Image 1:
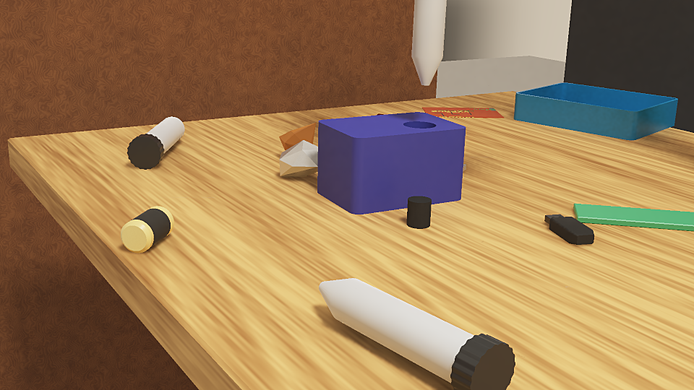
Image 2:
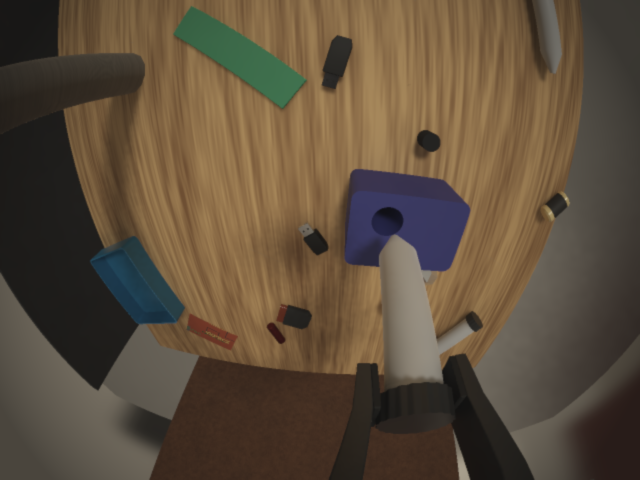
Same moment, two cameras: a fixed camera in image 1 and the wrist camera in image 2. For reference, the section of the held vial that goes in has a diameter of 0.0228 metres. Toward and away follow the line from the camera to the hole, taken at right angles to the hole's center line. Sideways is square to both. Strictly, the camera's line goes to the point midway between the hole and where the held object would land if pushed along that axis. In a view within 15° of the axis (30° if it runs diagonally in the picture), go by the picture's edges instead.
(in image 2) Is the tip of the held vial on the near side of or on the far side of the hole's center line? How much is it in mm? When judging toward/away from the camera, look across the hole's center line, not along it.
Near side, 4.0 mm
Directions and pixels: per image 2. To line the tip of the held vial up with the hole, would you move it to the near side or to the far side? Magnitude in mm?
Far side, 4.0 mm
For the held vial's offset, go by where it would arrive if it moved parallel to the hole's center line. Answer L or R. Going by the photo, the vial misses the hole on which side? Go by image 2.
R
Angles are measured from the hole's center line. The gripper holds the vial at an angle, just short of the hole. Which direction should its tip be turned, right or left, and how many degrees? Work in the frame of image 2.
Left, 3 degrees
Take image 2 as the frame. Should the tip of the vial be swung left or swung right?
It should be swung left.
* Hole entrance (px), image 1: (419,124)
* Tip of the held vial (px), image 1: (425,85)
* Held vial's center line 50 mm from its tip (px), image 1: (429,15)
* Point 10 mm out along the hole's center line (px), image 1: (420,111)
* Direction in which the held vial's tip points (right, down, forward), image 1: [-0.04, 0.97, 0.24]
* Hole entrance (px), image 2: (387,221)
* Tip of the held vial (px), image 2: (394,238)
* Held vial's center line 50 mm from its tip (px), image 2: (403,294)
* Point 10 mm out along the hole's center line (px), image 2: (389,228)
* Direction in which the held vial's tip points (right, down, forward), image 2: [0.14, -0.56, 0.82]
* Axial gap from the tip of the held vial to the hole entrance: 30.6 mm
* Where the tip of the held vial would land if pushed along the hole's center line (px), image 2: (387,216)
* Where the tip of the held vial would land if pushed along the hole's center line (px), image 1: (423,125)
